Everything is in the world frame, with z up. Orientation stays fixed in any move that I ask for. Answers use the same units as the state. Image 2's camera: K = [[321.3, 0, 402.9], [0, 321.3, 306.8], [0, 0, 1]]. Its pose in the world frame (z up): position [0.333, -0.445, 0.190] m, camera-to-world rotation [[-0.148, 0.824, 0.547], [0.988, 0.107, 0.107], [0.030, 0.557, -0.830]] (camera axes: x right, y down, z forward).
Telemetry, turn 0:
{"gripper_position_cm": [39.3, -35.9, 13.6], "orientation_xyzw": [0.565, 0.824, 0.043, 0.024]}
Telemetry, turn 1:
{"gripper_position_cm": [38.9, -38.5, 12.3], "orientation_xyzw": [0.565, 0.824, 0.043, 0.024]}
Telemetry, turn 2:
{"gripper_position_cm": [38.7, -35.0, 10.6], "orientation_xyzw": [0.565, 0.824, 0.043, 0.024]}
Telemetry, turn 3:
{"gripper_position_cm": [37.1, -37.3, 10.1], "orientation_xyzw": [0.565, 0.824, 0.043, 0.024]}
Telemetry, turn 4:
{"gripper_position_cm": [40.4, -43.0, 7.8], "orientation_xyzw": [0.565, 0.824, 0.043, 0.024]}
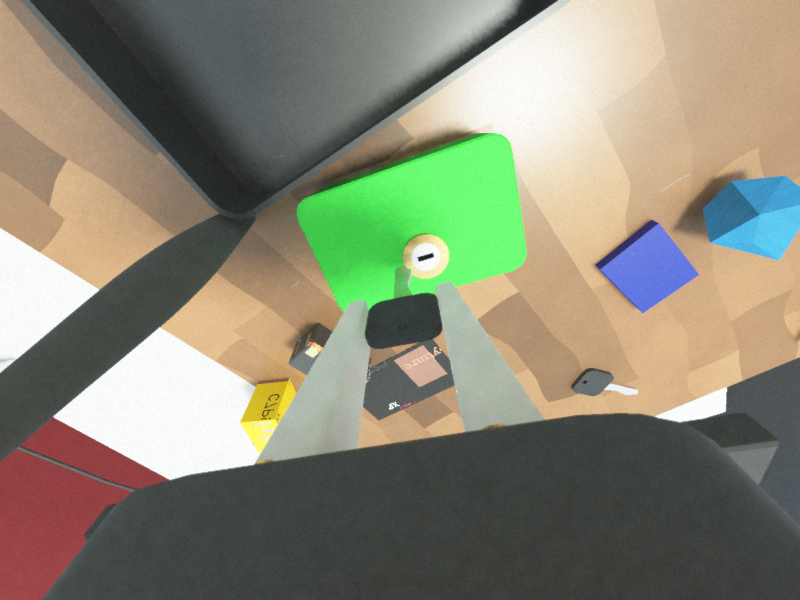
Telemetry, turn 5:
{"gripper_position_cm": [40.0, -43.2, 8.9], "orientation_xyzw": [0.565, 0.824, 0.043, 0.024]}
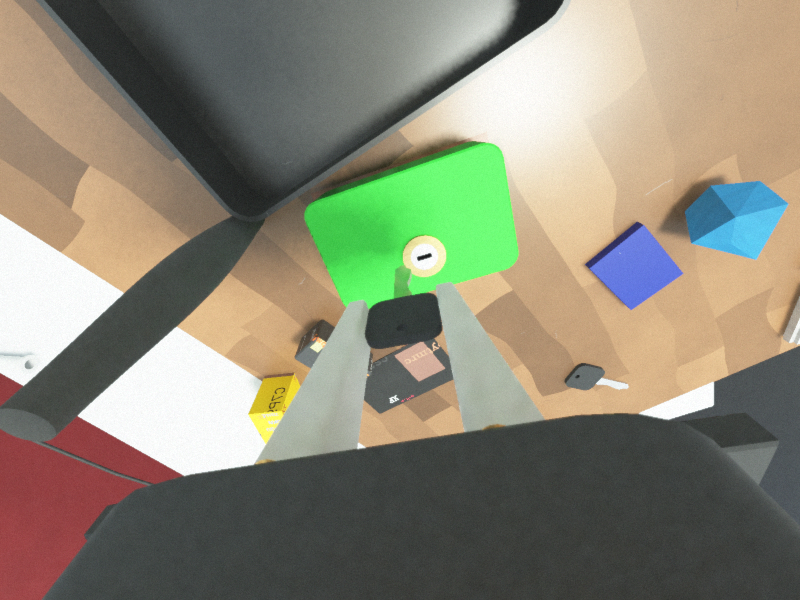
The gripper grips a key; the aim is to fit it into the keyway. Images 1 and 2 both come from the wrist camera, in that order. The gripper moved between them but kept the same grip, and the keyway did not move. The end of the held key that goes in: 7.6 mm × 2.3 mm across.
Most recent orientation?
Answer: [0.565, 0.824, 0.043, 0.024]

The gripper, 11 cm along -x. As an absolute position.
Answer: [29.0, -43.2, 8.9]

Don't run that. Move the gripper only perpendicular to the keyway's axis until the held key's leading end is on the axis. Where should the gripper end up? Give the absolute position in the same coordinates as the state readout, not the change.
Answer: [39.8, -42.1, 8.9]

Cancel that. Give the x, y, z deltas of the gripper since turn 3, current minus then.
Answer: [2.9, -5.9, -1.2]
